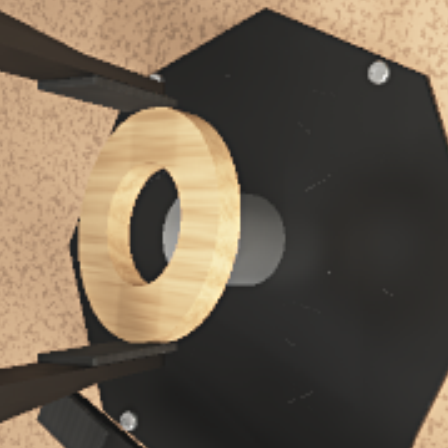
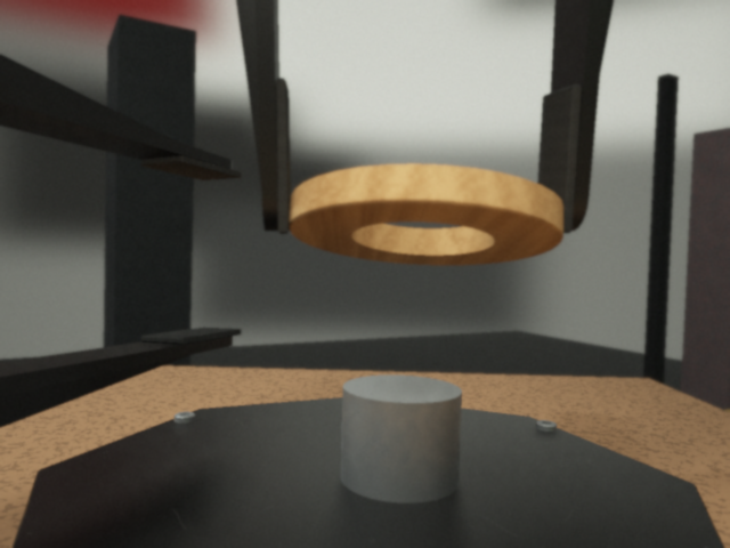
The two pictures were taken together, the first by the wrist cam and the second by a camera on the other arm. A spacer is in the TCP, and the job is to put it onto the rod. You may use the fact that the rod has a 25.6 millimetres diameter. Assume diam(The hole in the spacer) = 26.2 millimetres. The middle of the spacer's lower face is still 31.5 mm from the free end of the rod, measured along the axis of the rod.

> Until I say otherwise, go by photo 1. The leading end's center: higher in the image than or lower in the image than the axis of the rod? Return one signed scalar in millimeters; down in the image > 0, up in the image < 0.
-1.5
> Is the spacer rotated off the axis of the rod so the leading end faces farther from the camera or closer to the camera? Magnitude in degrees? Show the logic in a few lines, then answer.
If it were straight, the spacer would be seen about 43° from end-on
It's seen about 54° from end-on
Its tail end leans 54 - 43 = 11° farther from the camera, so its leading end points closer to the camera
Answer: closer, 11 deg
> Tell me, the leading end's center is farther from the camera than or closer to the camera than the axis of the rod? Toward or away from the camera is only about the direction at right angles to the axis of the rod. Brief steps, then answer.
Photo 1: leading end at (164, 226), rod at (200, 236)
Photo 2: leading end at (422, 240), rod at (402, 387)
Let g be the gap along the axis, d the offset away from photo 1's camera, and s the offset downward in photo 1
s ≈ -1.5 mm
In photo 1 it looks 7.7 mm out along the axis: 0.65 g + 0.76 d = 7.7
In photo 2 it looks 26.9 mm out along the axis: 0.97 g + 0.23 d - 0.02 s = 26.9
Solving: g = 31.7 mm, d = -17.0 mm
Answer: closer
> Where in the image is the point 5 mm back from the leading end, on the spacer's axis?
(144, 224)
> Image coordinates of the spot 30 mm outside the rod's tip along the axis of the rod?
(112, 229)
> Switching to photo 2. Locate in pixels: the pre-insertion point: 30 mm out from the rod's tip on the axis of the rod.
(406, 248)
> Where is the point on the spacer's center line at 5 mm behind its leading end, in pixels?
(423, 214)
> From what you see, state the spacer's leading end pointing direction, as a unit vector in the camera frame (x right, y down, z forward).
[-0.06, 0.98, -0.16]
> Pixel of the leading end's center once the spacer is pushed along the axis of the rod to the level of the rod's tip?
(416, 408)
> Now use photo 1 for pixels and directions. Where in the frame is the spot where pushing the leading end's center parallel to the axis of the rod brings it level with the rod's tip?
(252, 234)
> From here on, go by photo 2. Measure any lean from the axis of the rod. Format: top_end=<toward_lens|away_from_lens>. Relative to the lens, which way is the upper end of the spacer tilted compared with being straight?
top_end=away_from_lens
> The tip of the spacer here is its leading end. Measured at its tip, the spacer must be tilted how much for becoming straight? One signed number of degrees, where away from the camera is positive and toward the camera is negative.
+12°
